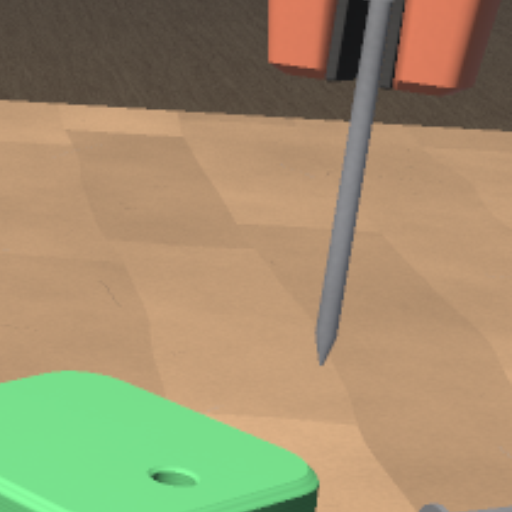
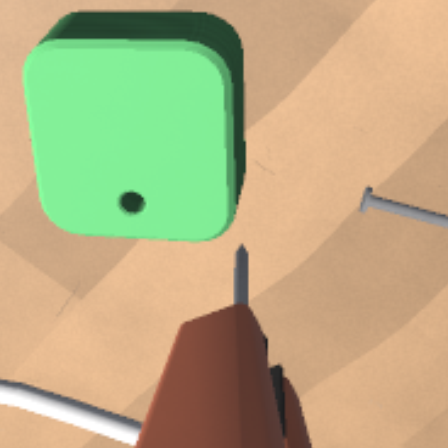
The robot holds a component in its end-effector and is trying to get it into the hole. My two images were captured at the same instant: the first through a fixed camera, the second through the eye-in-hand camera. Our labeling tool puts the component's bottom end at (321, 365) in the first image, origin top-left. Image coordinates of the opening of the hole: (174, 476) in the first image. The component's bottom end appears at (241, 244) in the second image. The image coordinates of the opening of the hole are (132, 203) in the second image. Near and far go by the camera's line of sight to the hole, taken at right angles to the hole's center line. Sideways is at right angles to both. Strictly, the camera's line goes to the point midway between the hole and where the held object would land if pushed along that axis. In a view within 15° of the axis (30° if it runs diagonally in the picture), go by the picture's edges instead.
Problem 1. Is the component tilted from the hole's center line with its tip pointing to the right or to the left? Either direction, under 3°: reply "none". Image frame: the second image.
left
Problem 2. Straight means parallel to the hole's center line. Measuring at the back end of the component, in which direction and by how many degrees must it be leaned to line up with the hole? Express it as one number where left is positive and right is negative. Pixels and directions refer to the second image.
+6°
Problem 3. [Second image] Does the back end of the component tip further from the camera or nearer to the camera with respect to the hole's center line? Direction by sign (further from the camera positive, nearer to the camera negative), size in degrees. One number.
-5
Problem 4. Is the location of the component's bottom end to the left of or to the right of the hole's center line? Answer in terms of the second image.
right
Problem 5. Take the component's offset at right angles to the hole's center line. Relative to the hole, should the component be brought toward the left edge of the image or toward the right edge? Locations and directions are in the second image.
It should be brought toward the left edge.
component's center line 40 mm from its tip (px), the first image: (376, 32)
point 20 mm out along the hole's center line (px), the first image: (193, 311)
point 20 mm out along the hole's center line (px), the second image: (106, 263)
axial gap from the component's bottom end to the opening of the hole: 10 mm
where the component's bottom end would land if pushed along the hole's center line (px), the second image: (248, 214)
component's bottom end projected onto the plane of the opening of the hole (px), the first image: (310, 444)
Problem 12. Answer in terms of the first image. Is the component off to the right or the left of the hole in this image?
The right
